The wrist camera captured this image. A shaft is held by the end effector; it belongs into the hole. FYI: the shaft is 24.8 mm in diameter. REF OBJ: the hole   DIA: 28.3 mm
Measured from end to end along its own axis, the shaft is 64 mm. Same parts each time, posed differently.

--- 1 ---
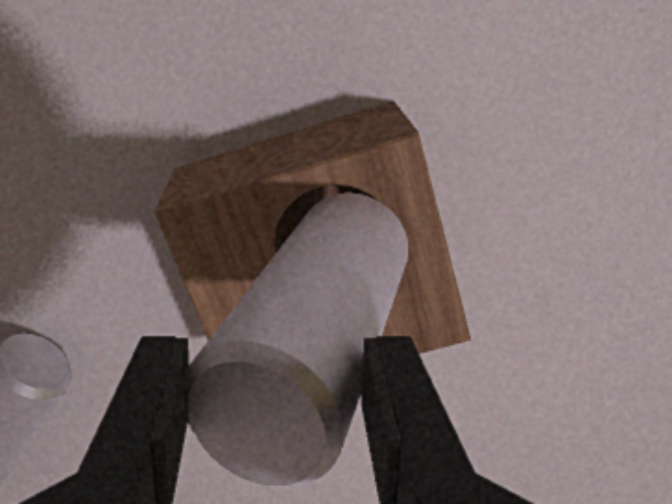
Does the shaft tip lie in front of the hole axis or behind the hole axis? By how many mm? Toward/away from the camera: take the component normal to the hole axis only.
In front, 0.7 mm
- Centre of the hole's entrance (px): (334, 241)
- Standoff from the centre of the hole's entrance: 3.6 mm

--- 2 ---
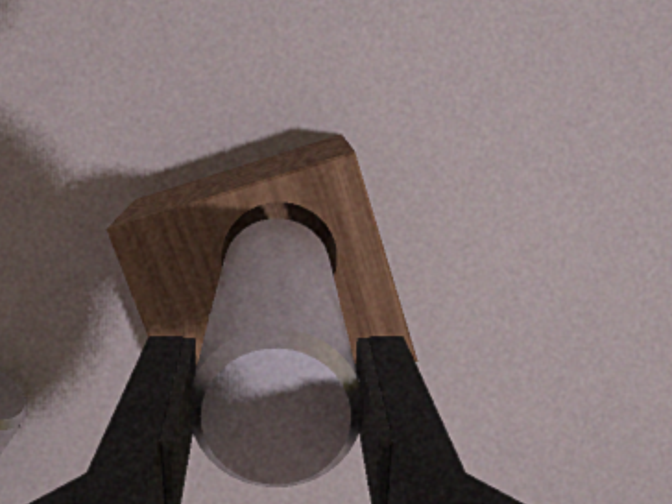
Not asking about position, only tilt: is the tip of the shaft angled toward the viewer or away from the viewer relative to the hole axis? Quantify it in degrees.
0°
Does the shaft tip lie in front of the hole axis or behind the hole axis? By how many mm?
Behind, 0.5 mm
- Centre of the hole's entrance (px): (279, 258)
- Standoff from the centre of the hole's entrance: 5.2 mm

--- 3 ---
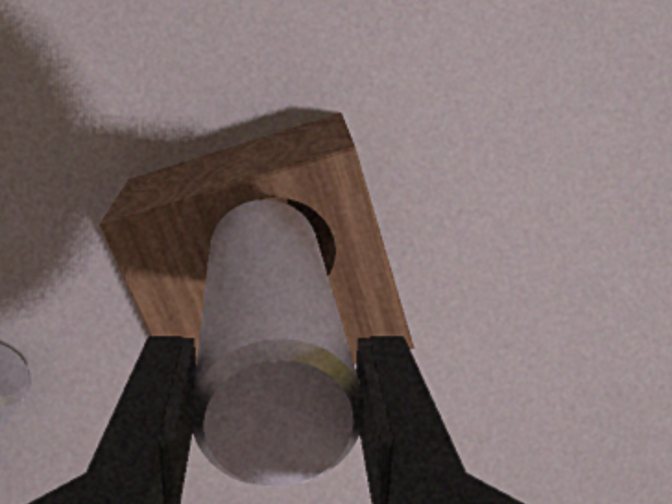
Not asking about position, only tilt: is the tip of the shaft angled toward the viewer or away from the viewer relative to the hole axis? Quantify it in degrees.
Away, 3°
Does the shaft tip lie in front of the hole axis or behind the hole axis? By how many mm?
In front, 2.7 mm
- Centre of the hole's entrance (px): (276, 252)
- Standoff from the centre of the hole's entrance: 2.8 mm

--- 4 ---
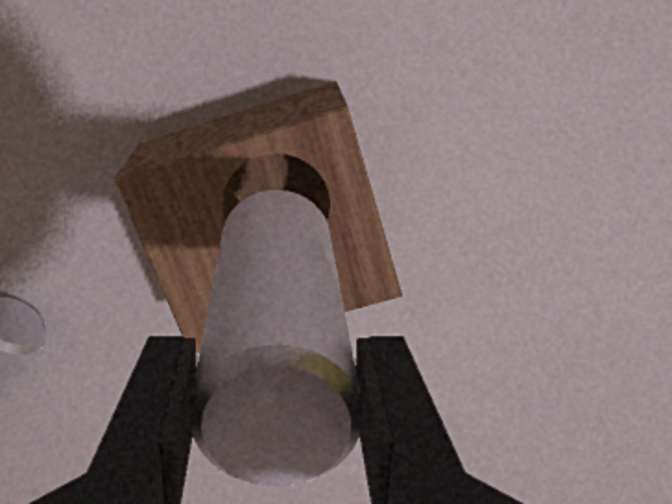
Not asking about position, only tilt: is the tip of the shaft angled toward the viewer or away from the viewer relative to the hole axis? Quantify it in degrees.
0°
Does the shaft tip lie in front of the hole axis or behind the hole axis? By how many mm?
0.0 mm
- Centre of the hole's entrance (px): (276, 205)
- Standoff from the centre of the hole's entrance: 19.6 mm

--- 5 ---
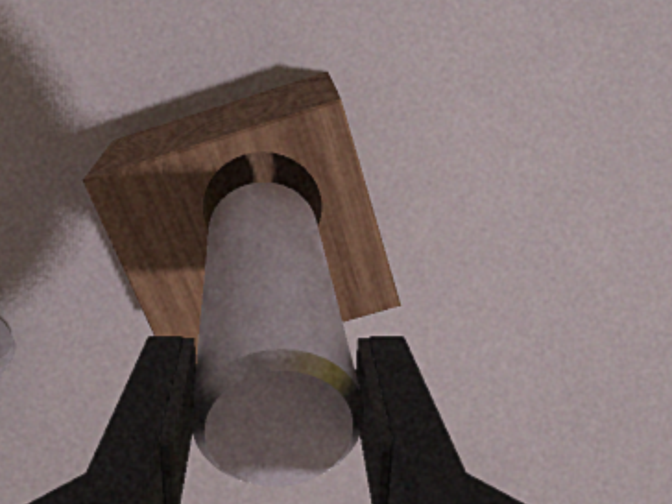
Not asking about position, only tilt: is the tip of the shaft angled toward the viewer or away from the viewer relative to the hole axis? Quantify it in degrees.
Toward, 2°
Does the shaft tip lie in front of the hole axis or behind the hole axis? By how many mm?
Behind, 2.8 mm
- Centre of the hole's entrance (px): (262, 208)
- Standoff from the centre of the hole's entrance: 5.3 mm

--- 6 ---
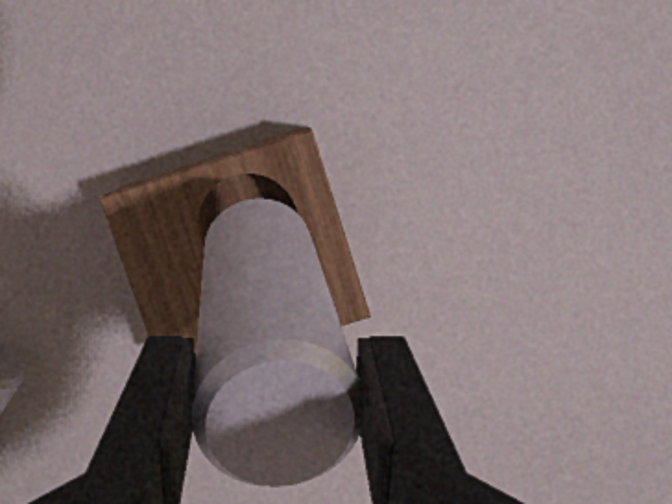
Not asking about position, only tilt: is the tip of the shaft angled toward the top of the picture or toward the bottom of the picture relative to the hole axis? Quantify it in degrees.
Up, 11°
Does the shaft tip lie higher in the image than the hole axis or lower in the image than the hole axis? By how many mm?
Higher, 0.2 mm
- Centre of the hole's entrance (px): (248, 223)
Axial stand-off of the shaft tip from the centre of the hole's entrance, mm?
Can't tell exactly when looking along the axis: roughly 20 to 39 mm. A side view would help.

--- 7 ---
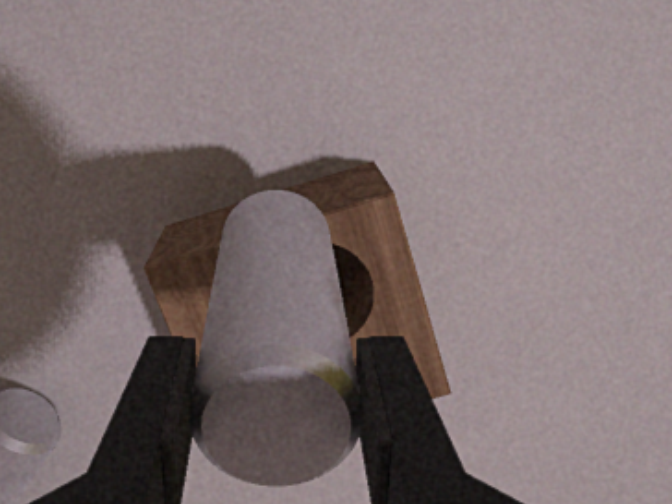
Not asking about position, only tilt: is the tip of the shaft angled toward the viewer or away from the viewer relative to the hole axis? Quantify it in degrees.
Toward, 5°
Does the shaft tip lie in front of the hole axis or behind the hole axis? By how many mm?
In front, 17.3 mm
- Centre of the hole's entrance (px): (316, 296)
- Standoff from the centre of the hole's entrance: 3.3 mm

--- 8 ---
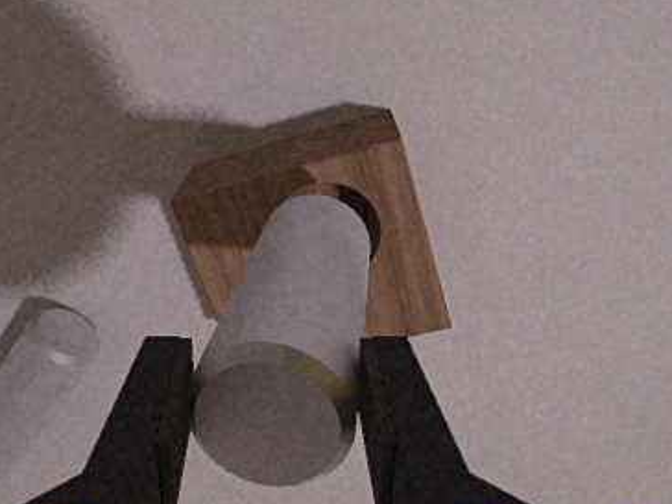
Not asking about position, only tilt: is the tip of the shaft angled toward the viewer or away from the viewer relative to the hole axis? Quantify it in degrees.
Away, 1°
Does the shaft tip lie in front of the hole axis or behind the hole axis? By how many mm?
In front, 6.3 mm
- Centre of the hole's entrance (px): (326, 232)
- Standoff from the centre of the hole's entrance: 19.6 mm
